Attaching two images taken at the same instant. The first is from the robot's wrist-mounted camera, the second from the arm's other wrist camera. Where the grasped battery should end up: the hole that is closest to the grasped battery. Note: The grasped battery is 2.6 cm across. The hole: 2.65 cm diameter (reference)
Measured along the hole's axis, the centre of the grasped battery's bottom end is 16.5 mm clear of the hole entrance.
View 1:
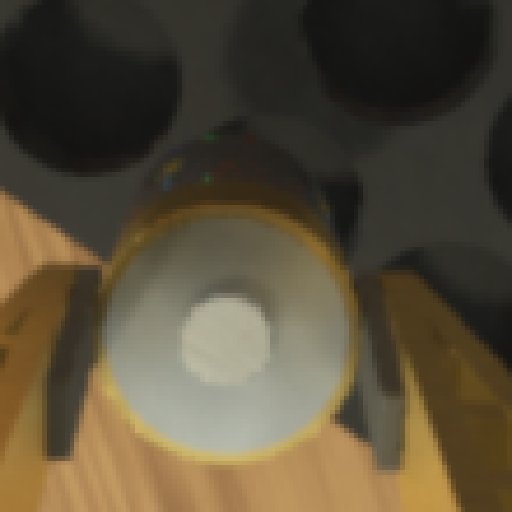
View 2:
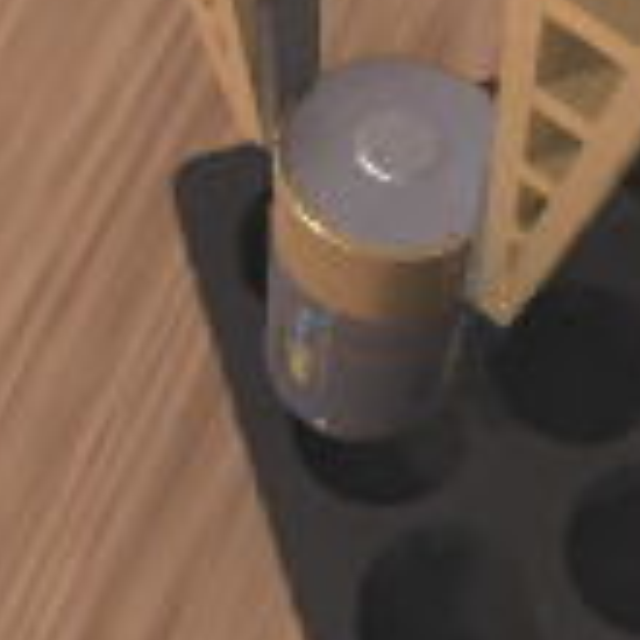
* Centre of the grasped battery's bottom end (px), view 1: (229, 234)
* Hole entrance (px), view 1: (267, 209)
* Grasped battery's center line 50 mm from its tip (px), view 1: (226, 337)
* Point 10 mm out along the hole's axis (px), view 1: (264, 225)
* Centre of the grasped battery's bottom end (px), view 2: (361, 352)
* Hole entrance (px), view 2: (382, 420)
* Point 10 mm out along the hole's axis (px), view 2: (383, 391)
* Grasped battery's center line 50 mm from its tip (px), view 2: (397, 149)
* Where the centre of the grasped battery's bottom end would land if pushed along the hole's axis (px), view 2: (361, 401)
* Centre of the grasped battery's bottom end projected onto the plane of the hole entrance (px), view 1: (237, 205)
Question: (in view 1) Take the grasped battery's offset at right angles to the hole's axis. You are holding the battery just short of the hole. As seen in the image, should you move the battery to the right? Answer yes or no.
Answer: Yes
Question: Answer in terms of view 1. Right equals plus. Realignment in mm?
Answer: 4.1 mm
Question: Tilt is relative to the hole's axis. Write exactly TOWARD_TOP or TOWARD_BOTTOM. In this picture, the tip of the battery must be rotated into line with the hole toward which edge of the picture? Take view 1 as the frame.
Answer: TOWARD_TOP
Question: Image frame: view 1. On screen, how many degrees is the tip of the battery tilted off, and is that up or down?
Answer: 2°, down
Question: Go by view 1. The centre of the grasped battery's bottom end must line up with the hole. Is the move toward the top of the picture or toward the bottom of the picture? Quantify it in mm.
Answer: Down, 0.4 mm
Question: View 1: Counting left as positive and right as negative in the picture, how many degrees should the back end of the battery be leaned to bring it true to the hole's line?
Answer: 4°
